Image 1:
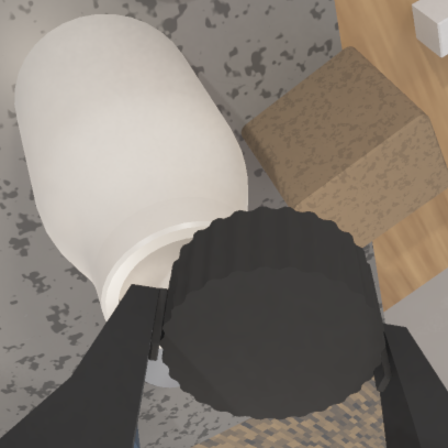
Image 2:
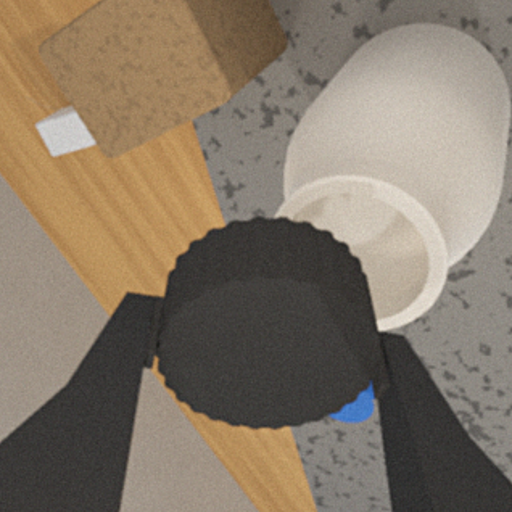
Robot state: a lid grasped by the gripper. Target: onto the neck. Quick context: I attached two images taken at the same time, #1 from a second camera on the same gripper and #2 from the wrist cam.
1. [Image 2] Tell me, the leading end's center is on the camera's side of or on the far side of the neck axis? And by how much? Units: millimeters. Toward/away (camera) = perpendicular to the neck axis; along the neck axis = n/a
far side, 13 mm

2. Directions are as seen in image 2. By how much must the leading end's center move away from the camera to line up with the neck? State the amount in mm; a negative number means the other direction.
-13

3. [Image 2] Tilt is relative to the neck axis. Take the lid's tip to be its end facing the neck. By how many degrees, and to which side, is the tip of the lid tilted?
21° to the left

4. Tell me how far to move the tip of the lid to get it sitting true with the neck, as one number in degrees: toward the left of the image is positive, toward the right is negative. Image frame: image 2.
-21°
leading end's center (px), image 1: [271, 291]
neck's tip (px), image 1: [188, 292]
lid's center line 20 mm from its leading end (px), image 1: [272, 349]
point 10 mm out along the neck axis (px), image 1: [199, 318]
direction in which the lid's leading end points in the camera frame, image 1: [-0.02, -0.69, 0.72]
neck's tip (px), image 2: [353, 261]
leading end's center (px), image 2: [267, 300]
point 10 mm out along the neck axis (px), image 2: [343, 283]
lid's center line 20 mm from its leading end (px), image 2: [268, 359]
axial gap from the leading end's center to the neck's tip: 14 mm
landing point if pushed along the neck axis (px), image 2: [284, 271]
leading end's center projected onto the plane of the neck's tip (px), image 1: [251, 255]

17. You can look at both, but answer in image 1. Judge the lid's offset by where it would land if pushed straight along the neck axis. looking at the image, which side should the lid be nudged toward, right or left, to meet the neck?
left

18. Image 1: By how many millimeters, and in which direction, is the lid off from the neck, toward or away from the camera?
2 mm toward the camera

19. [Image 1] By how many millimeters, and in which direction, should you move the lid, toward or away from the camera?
2 mm away from the camera
